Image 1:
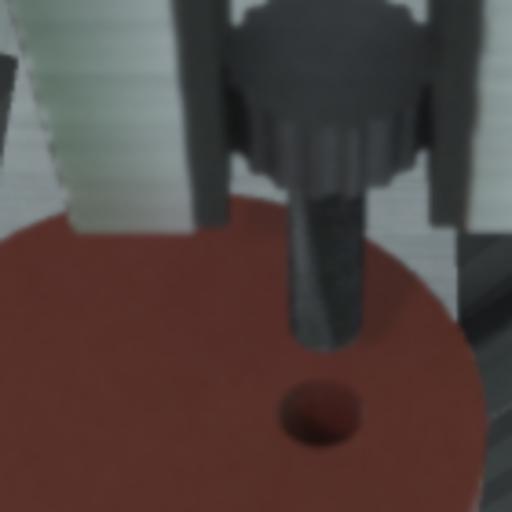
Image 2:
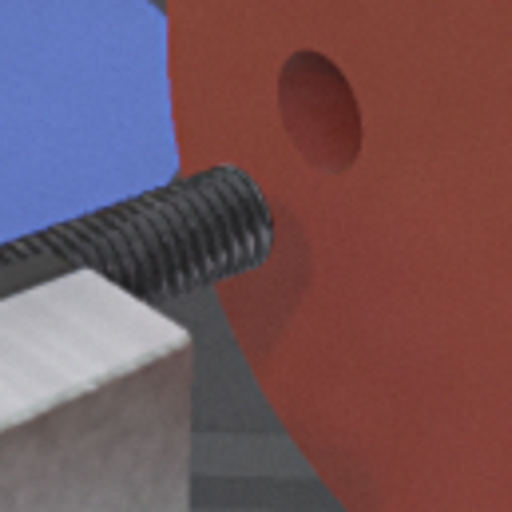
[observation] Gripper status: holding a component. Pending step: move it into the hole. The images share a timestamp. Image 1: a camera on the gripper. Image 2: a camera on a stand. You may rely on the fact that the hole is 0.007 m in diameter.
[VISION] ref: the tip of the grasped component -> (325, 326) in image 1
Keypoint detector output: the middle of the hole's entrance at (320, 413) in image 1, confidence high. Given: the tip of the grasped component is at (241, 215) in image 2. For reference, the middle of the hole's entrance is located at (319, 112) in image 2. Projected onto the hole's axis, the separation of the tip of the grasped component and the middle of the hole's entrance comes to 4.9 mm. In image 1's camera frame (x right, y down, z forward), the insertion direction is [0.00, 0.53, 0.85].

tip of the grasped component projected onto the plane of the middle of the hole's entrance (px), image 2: (311, 189)
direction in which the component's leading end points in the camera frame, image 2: [0.77, -0.31, 0.57]
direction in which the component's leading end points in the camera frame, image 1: [-0.01, 0.53, 0.85]
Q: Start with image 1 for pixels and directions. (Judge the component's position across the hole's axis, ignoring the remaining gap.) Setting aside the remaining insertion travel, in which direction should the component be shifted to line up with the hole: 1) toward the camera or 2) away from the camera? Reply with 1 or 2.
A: 1
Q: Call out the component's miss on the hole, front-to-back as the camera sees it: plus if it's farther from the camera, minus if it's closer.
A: +5 mm
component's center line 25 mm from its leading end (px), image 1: (329, 81)
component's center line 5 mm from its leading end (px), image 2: (168, 241)
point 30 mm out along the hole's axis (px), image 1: (320, 131)
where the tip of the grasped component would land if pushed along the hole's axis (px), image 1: (325, 366)
